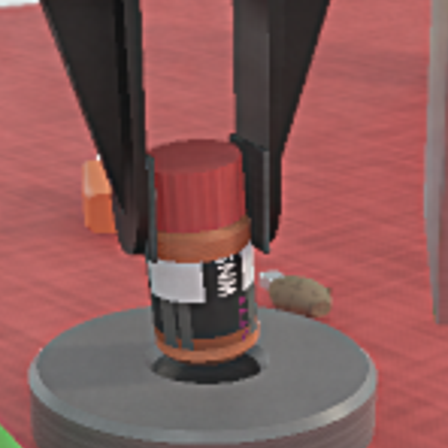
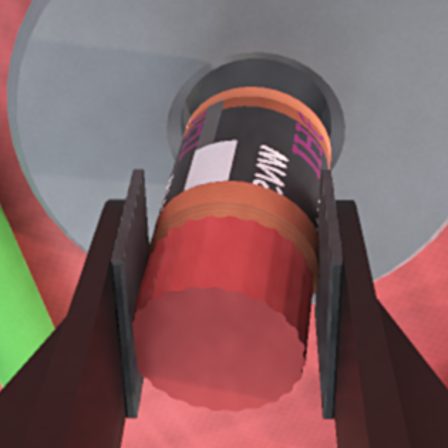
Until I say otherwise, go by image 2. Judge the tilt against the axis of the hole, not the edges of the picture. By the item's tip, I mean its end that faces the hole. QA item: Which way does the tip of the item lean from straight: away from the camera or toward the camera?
The tip leans 3° toward the camera.
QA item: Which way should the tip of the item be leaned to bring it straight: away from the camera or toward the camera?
The tip should be leaned 3° away from the camera.
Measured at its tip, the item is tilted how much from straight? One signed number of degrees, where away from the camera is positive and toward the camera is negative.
-3°
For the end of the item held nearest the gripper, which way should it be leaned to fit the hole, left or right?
right
